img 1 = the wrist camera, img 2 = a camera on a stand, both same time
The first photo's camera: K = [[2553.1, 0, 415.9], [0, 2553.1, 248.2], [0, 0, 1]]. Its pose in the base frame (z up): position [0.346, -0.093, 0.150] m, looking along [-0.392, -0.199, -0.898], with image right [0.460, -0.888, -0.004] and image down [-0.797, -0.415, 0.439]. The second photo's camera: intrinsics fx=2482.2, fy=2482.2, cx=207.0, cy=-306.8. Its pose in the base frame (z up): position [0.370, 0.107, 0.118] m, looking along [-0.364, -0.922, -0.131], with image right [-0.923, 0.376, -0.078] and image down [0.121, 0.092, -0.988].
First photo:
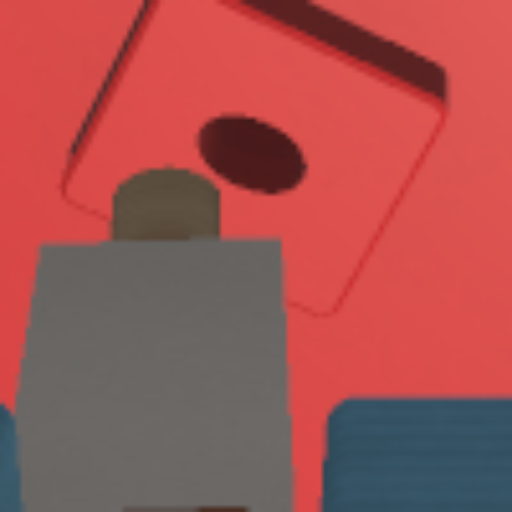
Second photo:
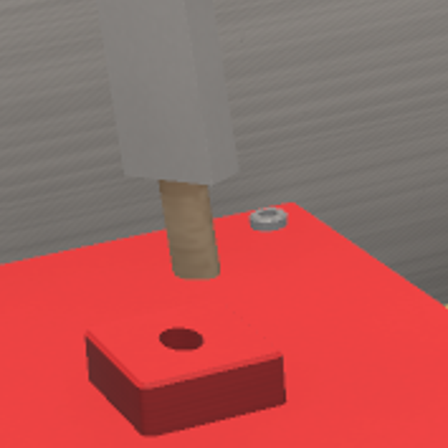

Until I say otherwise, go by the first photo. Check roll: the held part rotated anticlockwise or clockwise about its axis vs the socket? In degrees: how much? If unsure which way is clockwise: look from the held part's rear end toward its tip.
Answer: 27 deg anticlockwise

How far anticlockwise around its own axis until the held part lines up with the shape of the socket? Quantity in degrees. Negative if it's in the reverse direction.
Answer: -27

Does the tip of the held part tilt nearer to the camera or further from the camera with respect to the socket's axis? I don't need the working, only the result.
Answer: further

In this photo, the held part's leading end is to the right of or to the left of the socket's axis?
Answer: left

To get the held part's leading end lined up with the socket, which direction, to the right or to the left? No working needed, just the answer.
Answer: right

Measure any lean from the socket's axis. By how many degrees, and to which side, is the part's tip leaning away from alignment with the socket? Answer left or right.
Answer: 4 degrees, left

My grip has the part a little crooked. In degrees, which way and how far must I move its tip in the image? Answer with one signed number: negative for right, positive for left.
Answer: -4°

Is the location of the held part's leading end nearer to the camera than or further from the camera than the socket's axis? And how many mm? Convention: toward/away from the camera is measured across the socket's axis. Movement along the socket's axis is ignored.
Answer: 0 mm
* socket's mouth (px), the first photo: (251, 154)
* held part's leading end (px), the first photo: (167, 196)
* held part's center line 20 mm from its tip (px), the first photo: (157, 377)
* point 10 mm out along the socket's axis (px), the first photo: (239, 235)
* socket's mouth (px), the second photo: (181, 339)
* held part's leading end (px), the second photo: (197, 273)
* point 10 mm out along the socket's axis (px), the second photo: (173, 240)
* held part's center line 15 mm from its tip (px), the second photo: (173, 121)
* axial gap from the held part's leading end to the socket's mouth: 8 mm
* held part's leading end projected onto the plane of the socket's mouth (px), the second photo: (203, 351)
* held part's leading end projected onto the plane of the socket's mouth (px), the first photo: (180, 135)
